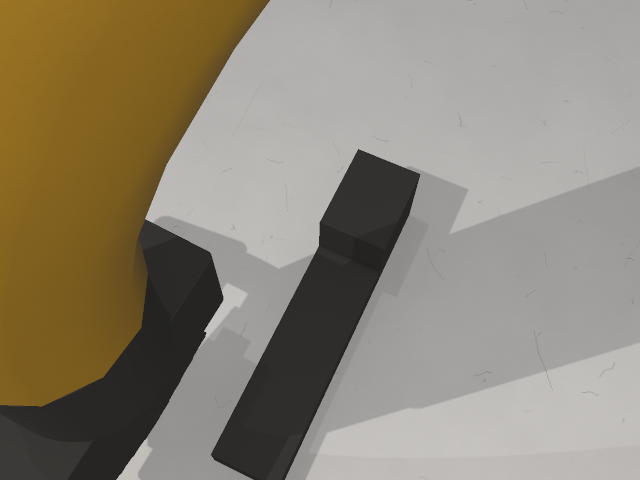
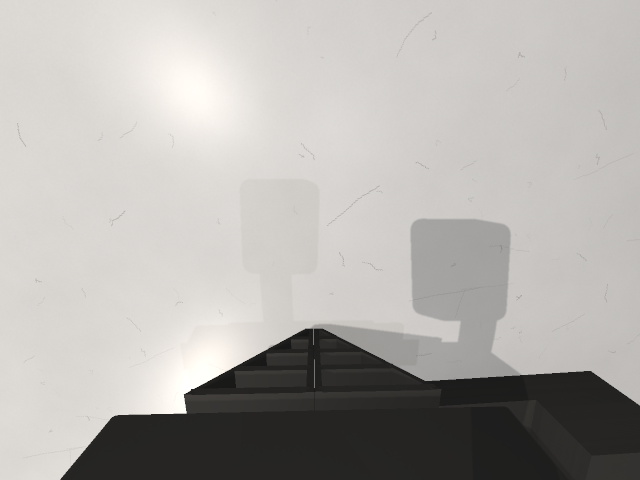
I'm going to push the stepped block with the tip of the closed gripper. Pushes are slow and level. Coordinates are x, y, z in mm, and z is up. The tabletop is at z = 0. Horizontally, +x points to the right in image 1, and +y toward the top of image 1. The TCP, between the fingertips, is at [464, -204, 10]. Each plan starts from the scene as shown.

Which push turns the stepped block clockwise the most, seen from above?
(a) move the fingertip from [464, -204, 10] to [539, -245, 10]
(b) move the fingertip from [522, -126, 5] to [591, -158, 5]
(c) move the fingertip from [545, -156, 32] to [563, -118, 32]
(b)

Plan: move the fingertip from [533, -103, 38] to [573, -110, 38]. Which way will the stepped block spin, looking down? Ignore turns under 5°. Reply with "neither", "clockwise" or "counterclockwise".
clockwise

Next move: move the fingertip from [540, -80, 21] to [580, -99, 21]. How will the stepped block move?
It slides, and turns clockwise by about 25° (seen from above).

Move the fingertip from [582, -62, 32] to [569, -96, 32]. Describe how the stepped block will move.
It slides along with almost no turn.

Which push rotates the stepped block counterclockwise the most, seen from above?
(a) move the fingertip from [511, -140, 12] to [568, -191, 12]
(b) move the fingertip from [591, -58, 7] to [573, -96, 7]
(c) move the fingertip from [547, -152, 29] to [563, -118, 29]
(a)

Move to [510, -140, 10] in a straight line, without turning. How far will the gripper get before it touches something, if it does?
All the way

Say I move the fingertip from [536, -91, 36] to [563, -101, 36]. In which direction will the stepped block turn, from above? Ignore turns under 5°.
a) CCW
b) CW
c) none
b

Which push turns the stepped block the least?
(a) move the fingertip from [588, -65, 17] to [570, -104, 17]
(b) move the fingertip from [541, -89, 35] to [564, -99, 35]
(a)

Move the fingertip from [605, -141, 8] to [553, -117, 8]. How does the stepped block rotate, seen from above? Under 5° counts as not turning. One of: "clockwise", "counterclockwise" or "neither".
counterclockwise

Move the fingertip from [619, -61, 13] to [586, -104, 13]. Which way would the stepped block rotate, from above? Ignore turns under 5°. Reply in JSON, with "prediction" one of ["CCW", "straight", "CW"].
{"prediction": "straight"}
